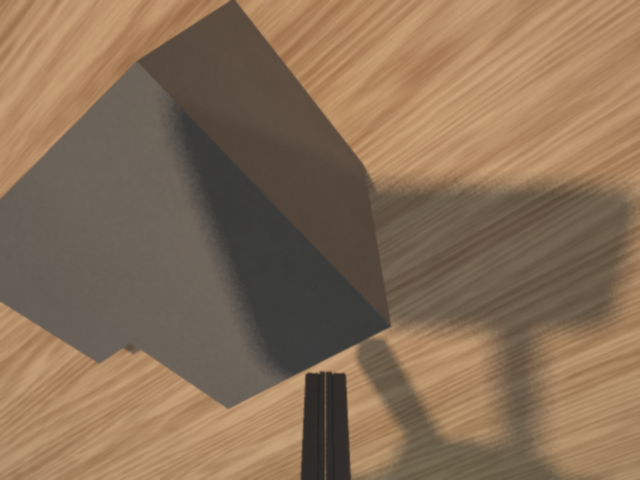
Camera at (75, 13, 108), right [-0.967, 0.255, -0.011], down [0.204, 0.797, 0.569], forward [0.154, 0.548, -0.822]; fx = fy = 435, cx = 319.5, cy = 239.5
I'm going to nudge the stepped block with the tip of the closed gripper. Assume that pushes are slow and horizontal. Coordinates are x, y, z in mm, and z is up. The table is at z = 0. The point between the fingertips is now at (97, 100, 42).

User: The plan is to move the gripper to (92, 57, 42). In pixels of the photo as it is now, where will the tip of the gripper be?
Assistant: (295, 242)

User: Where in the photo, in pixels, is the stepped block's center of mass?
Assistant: (185, 212)

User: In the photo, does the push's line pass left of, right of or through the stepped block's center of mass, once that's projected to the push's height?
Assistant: Right of it

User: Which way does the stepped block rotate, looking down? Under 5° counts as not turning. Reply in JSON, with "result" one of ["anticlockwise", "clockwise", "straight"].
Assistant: {"result": "anticlockwise"}
